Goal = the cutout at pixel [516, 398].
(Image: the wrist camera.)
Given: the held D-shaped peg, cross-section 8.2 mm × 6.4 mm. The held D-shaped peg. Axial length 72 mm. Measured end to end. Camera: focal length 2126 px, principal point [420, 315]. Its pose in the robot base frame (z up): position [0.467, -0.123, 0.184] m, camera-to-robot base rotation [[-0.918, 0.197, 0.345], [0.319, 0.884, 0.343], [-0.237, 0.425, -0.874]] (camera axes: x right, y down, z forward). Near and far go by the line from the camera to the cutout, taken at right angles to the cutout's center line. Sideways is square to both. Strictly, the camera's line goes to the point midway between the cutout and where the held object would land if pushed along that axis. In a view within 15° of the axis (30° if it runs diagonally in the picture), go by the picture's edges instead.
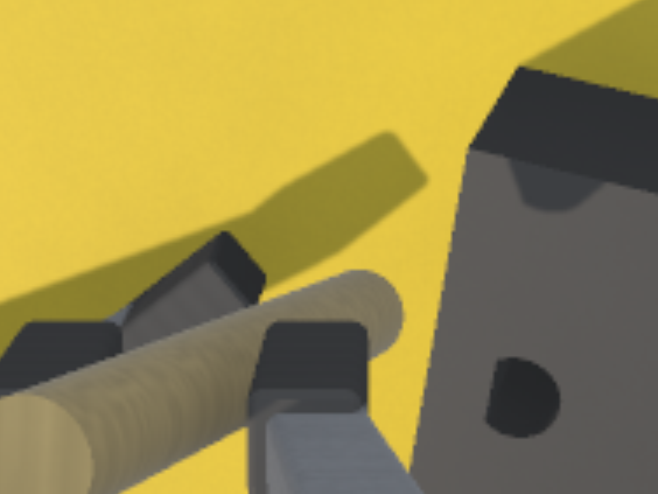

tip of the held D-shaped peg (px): [360, 314]
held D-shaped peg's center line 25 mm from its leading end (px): [274, 352]
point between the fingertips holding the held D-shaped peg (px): [196, 400]
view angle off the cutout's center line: 30 deg
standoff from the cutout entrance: 14.2 mm
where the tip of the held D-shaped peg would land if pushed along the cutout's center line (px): [398, 251]
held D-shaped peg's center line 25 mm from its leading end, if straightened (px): [278, 446]
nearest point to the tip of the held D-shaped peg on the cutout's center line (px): [486, 468]
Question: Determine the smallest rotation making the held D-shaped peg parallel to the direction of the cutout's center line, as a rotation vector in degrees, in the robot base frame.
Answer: [-17, 5, 0]
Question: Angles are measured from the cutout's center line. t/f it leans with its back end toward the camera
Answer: true
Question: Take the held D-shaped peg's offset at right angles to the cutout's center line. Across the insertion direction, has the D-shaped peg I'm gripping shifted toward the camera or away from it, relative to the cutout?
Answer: It has shifted toward the camera.
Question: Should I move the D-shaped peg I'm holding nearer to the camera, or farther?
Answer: I should move it farther.
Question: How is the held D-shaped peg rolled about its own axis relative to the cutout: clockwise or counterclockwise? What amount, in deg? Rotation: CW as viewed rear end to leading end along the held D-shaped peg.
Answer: counterclockwise, 9 deg
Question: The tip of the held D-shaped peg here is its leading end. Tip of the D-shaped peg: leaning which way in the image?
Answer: Right
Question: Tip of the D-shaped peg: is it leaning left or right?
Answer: Right.
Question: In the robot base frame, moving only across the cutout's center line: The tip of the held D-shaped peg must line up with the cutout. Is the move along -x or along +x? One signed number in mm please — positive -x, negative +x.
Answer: 6.5
